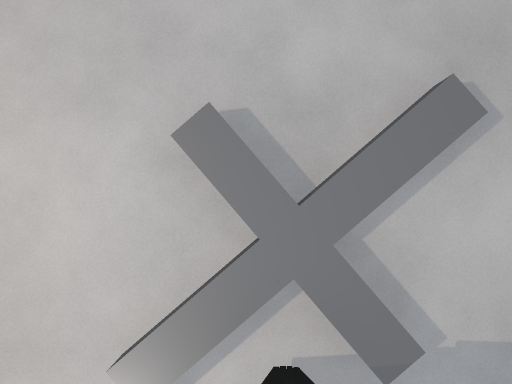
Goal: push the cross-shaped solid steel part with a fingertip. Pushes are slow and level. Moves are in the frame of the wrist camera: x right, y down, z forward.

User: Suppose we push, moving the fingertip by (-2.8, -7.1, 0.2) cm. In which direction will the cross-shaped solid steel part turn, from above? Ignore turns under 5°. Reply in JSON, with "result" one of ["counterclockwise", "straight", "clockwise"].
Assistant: {"result": "clockwise"}
